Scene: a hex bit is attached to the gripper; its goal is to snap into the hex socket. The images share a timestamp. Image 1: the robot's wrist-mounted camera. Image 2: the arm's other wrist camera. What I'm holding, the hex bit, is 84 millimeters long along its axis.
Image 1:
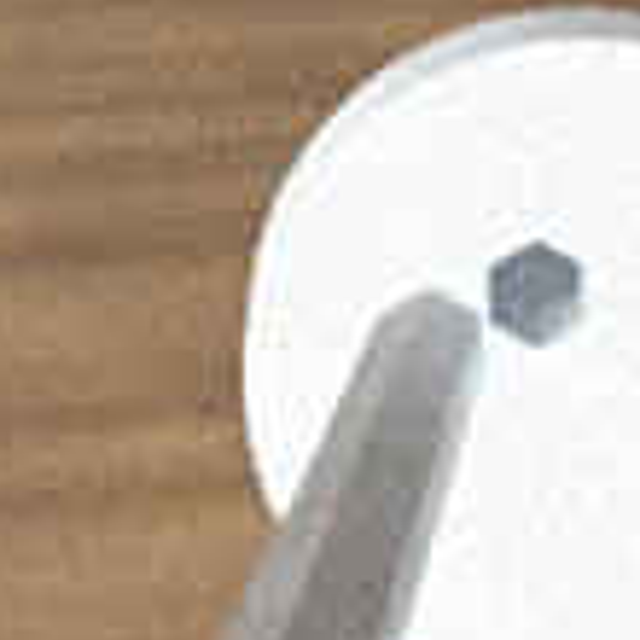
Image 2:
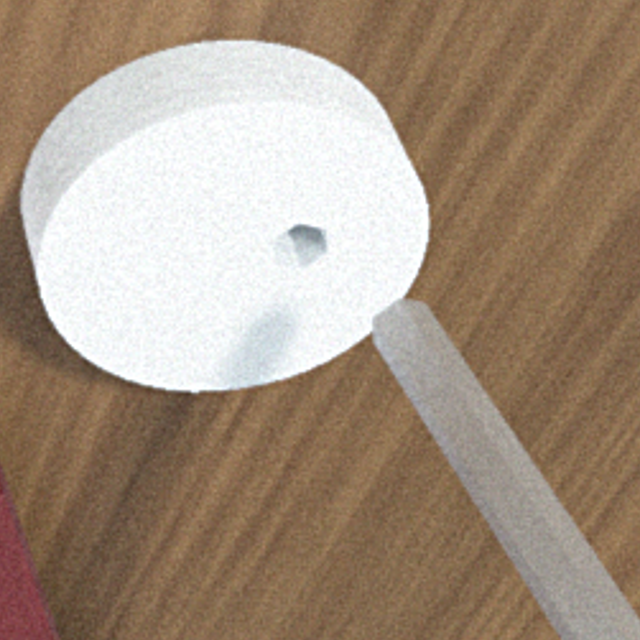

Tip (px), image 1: x=431, y=341
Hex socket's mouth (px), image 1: x=538, y=294
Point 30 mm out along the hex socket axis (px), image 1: x=573, y=472
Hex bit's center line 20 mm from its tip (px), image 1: x=393, y=442
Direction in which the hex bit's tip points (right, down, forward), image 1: [0.19, -0.02, 0.98]
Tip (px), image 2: x=397, y=319
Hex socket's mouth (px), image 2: x=300, y=246
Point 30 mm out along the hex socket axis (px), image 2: x=391, y=469
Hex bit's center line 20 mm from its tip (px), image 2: x=491, y=463
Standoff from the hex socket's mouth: 16.4 mm
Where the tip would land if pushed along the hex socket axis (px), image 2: x=347, y=205
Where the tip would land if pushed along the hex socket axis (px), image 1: x=424, y=256
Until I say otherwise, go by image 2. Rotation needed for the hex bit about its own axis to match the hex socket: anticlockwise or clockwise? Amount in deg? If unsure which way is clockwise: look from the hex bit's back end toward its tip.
0°
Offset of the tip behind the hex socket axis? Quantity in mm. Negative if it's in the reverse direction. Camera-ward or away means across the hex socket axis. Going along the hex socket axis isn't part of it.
-2.9
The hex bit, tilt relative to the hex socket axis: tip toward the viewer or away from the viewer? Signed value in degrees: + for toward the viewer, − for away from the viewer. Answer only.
-2
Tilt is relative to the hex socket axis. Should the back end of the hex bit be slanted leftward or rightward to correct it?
It should be slanted leftward.
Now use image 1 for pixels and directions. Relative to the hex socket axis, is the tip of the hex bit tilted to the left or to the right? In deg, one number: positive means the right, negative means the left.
6
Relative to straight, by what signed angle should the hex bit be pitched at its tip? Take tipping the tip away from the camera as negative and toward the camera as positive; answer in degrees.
+4°
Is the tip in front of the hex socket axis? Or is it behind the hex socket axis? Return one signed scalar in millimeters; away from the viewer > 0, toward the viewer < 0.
-2.9
